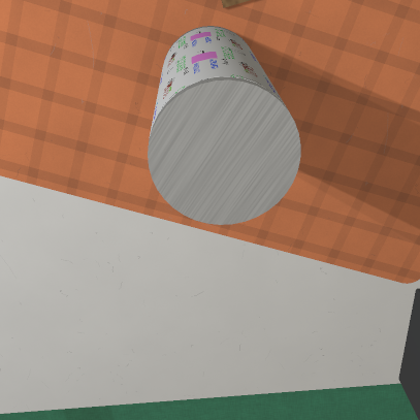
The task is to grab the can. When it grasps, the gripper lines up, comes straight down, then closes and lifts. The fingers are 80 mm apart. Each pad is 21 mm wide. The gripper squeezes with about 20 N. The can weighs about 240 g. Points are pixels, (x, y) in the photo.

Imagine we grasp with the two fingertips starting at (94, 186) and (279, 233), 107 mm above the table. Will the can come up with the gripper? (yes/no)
no
